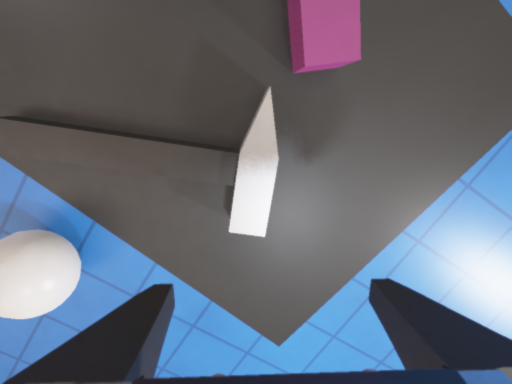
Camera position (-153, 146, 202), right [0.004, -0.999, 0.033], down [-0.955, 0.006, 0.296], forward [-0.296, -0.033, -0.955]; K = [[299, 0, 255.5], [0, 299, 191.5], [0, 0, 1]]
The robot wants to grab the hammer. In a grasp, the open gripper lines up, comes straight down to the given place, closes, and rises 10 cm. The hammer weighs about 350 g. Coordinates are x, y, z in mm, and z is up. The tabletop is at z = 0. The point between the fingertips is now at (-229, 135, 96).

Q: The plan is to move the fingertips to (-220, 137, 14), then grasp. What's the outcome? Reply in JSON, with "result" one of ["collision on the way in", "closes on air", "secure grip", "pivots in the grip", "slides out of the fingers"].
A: {"result": "secure grip"}

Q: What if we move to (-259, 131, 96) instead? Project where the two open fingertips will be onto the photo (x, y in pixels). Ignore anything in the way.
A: (188, 352) and (370, 346)

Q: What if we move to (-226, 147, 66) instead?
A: (163, 251) and (324, 247)
